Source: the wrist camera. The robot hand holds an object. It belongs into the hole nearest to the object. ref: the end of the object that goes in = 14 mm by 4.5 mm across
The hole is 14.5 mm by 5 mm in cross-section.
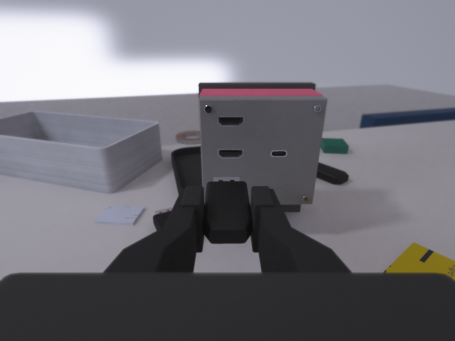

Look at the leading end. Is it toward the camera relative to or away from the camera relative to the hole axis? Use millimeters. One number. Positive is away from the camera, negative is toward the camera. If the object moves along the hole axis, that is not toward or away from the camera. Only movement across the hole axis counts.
+5.9
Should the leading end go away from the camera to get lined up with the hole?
No
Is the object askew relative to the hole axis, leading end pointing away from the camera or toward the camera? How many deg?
Toward, 3°
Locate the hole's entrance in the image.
(230, 153)
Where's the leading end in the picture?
(226, 180)
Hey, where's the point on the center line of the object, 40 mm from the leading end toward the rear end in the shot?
(227, 226)
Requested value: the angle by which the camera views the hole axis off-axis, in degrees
21°
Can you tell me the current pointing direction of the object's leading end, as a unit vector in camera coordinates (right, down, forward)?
[-0.02, -0.45, 0.89]
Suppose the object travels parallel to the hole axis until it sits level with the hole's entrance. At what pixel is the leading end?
(226, 162)
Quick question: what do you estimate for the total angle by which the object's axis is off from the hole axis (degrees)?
3°
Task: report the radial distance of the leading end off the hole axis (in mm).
6.5 mm
